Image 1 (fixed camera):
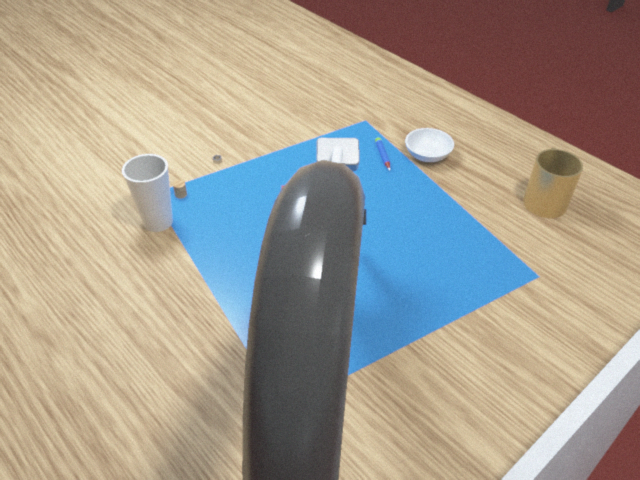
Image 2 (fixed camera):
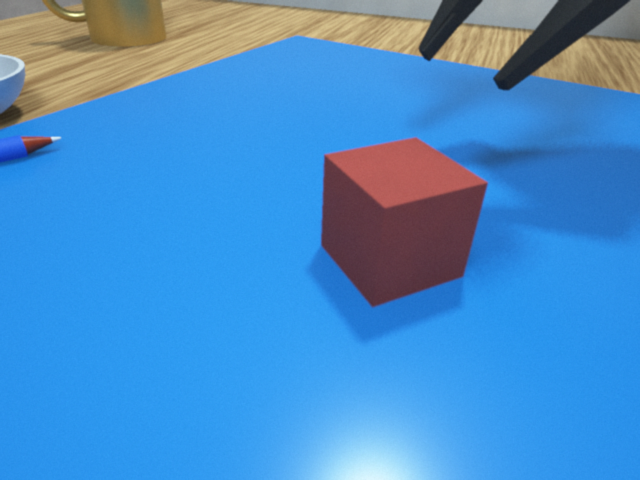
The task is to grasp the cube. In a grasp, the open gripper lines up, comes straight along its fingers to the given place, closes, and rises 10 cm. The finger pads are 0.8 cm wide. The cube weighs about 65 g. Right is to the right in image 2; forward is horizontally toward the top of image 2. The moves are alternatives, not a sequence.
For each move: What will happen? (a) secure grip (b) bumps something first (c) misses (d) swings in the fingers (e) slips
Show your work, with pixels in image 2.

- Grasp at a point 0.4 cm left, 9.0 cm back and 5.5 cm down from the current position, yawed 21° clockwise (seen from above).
Open fingertips: (453, 239) and (501, 319)
Their height above the table: -0.1 cm
Way in: a finger hits the table at (464, 235).
Answer: b

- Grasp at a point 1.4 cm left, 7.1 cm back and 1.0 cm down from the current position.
Open fingertips: (420, 125) and (511, 176)
Their height above the table: 4.4 cm
Way in: clear.
Between the pads: nothing. They close 0.6 cm short of it.
Answer: c

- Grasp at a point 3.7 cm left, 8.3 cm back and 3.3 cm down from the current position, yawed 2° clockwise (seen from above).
Open fingertips: (364, 187) and (437, 251)
Their height above the table: 2.1 cm
Way in: clear.
The fingers overlap it by 2.9 cm from their tips.
Width at the pads: 4.1 cm
Once gripped, the pads press on it head-on.
Weight: about 65 g
Center of mass: (395, 217)
The pads can hold that.
Answer: a

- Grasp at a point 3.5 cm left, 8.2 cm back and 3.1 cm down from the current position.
Open fingertips: (366, 183) and (442, 244)
Their height above the table: 2.3 cm
Way in: clear.
The fingers overlap it by 2.7 cm from their tips.
Width at the pads: 4.1 cm
Once gripped, the pads press on it head-on.
Weight: about 65 g
Center of mass: (395, 217)
The pads can hold that.
Answer: a

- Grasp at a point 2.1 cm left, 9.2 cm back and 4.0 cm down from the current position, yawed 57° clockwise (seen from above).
Open fingertips: (417, 281) and (457, 215)
Their height above the table: 1.4 cm
Way in: clear.
The fingers overlap it by 1.9 cm from their tips.
They meet a corner or a slope.
That's too steep for friction to hold.
Answer: e

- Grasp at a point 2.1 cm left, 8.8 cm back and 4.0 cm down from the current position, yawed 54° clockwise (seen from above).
Open fingertips: (421, 276) and (454, 210)
Their height above the table: 1.4 cm
Way in: clear.
The fingers overlap it by 2.1 cm from their tips.
They meet a corner or a slope.
That's too steep for friction to hold.
Answer: e

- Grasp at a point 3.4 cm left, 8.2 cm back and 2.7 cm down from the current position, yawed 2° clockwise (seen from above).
Open fingertips: (372, 174) and (448, 236)
Their height above the table: 2.7 cm
Way in: clear.
The fingers overlap it by 2.3 cm from their tips.
Width at the pads: 4.1 cm
Once gripped, the pads press on it head-on.
Weight: about 65 g
Center of mass: (395, 217)
The pads can hold that.
Answer: a

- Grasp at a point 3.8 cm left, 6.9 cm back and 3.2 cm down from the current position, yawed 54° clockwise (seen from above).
Open fingertips: (369, 226) and (408, 172)
Their height above the table: 2.1 cm
Way in: a finger hits the cube at (440, 194).
Answer: b
